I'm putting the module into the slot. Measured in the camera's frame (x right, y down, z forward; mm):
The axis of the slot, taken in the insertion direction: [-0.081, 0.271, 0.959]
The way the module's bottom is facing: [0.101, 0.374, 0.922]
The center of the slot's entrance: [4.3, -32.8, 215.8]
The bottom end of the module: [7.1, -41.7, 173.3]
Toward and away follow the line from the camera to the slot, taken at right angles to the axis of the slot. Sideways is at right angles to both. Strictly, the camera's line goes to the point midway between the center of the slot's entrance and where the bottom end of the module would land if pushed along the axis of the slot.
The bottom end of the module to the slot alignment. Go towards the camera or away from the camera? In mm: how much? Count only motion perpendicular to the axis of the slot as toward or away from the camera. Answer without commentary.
away, 3.1 mm
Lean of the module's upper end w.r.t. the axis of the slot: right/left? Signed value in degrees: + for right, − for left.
-11.6
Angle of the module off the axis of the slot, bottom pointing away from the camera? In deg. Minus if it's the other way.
-3.9
